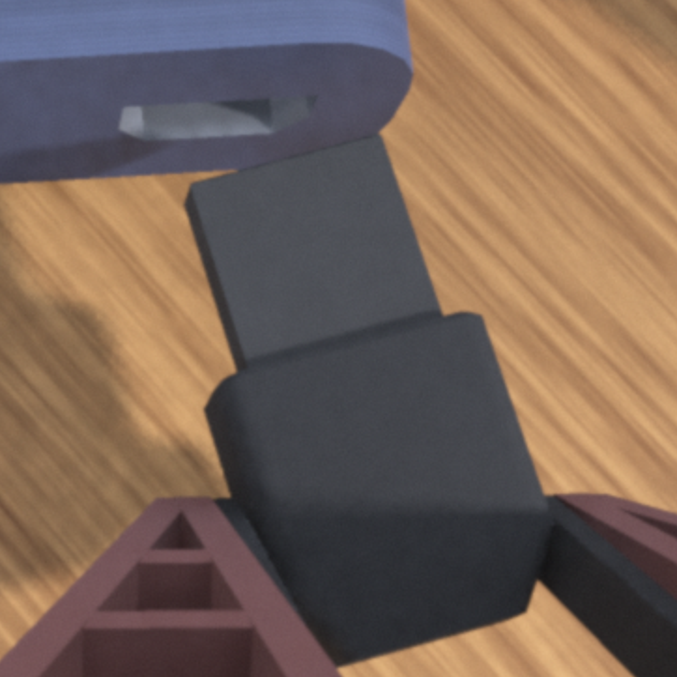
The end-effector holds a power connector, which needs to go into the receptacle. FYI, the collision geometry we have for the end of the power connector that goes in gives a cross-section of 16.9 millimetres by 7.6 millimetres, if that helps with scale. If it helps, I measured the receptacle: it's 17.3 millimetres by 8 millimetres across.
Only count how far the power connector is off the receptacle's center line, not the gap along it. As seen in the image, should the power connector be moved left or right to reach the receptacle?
Left

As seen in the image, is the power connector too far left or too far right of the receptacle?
Too far right

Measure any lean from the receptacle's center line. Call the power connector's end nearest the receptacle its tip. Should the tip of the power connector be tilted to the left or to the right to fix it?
The tip should be tilted to the right.

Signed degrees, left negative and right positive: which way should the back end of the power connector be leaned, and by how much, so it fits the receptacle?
-12°

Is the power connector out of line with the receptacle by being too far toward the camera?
Yes

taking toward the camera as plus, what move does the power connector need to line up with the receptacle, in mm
-5.2 mm
